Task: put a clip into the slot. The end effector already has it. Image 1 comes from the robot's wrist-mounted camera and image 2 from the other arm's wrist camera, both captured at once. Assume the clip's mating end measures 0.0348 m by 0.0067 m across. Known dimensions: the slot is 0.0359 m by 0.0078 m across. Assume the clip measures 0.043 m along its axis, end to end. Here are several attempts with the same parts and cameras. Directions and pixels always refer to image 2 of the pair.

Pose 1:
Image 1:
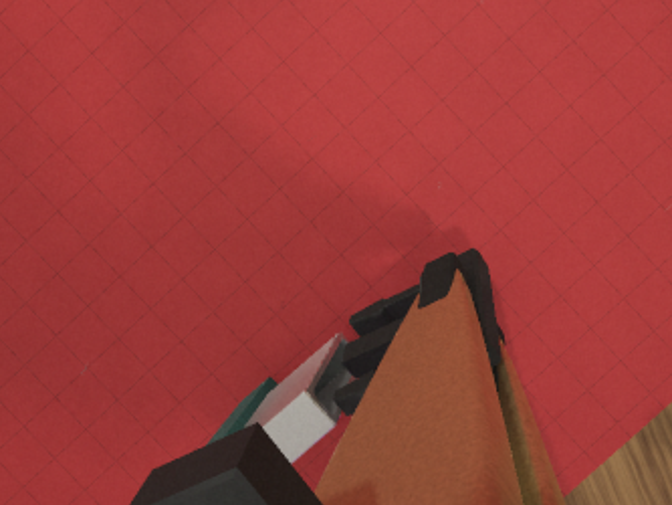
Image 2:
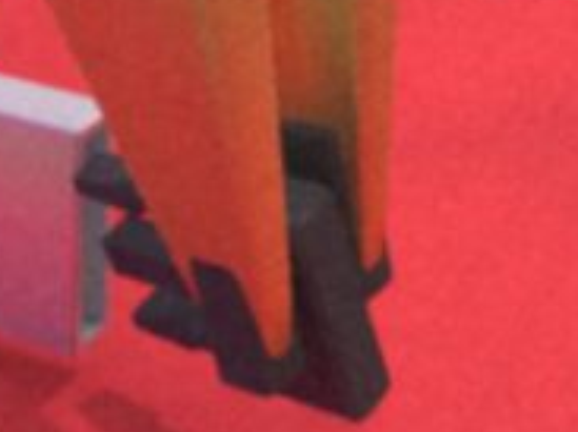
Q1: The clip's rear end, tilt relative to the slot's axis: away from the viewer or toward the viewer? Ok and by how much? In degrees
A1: 16° toward
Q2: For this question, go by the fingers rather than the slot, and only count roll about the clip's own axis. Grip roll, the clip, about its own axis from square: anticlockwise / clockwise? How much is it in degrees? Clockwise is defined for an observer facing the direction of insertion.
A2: 8° anticlockwise
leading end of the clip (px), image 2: [118, 242]
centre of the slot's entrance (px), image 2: [94, 234]
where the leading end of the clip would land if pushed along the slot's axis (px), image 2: [95, 236]

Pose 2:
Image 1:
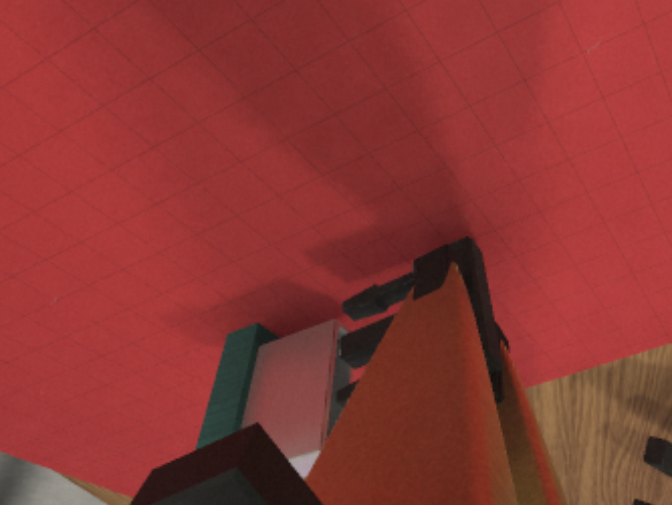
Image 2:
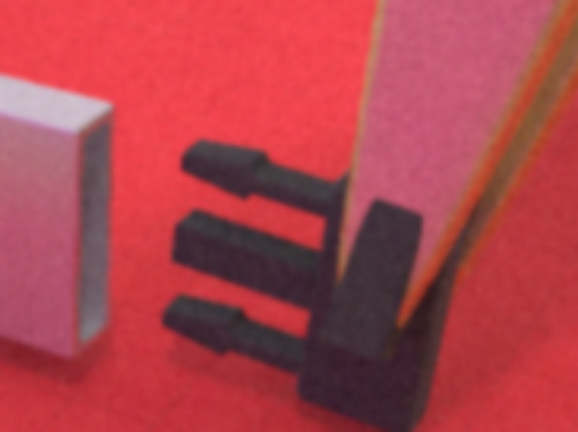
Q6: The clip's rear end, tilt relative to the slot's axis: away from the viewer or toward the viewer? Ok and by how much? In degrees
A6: 2° away
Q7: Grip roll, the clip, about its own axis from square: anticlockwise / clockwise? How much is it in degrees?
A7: 21° anticlockwise
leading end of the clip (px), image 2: [180, 234]
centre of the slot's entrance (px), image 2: [94, 234]
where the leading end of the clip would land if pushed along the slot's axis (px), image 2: [129, 219]

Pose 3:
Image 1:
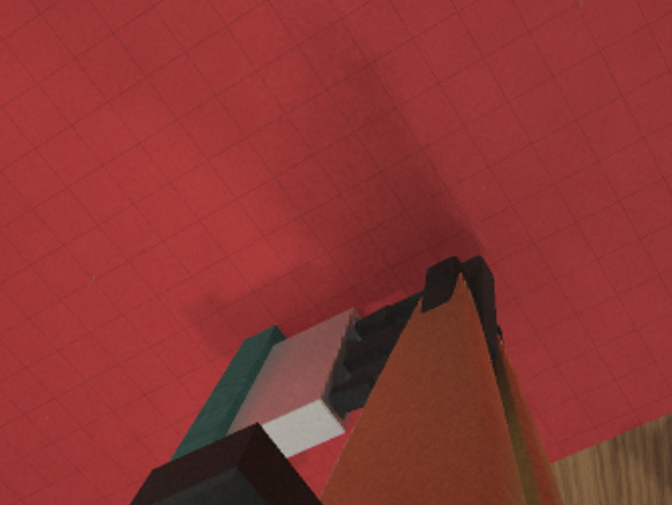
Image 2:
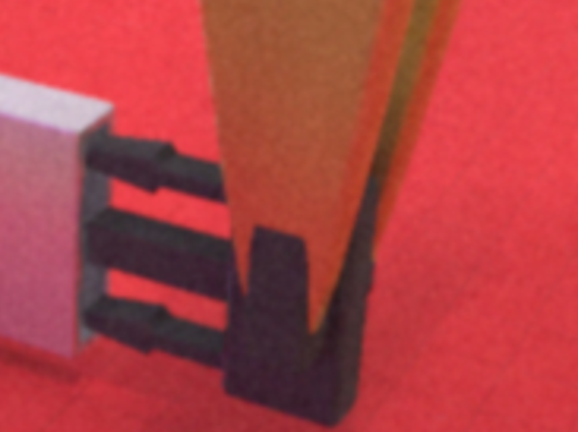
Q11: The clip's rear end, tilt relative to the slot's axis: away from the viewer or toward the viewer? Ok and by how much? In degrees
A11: 0°
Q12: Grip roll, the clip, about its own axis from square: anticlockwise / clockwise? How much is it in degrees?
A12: 0°
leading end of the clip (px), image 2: [96, 232]
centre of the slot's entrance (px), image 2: [94, 234]
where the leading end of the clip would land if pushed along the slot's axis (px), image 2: [94, 232]

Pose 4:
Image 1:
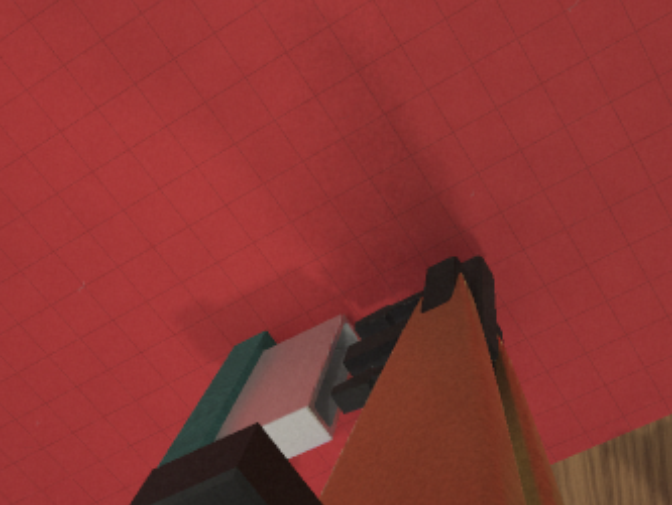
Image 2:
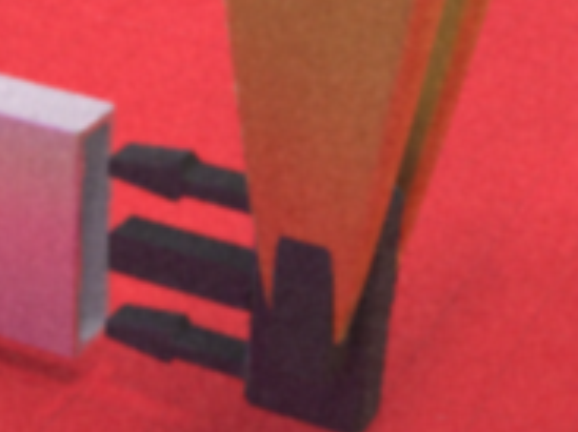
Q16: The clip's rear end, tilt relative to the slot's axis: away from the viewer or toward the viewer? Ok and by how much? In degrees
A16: 0°
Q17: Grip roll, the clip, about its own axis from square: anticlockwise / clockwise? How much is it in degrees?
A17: 0°
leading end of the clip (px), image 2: [117, 241]
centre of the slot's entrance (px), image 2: [94, 234]
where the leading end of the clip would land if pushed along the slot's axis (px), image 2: [94, 234]

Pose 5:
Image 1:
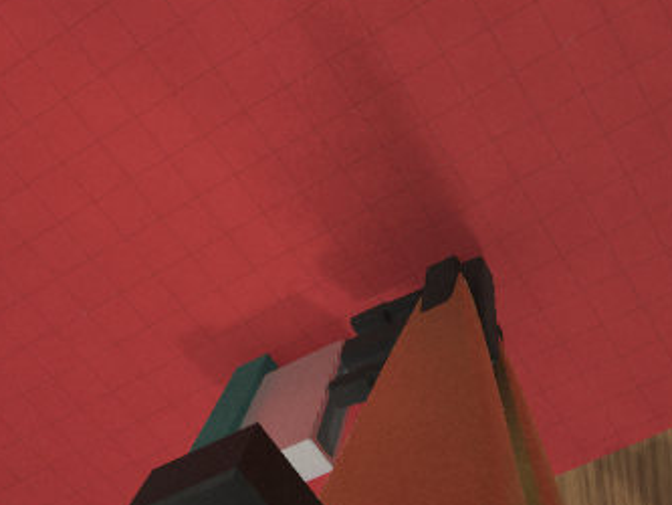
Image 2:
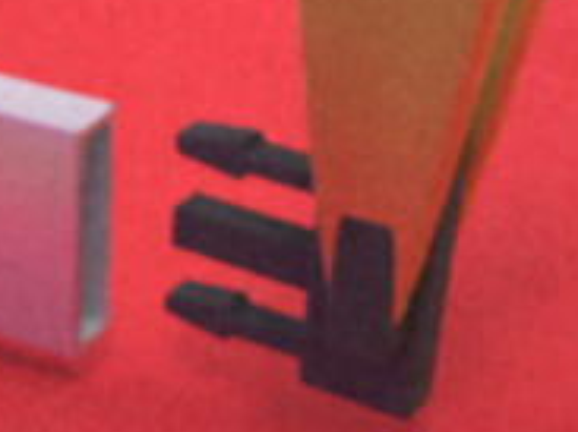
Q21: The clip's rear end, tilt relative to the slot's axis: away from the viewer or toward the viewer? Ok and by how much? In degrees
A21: 3° toward
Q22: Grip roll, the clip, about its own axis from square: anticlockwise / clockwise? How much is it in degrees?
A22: 0°
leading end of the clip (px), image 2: [180, 217]
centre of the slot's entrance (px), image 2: [94, 234]
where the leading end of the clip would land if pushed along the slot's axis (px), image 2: [128, 202]
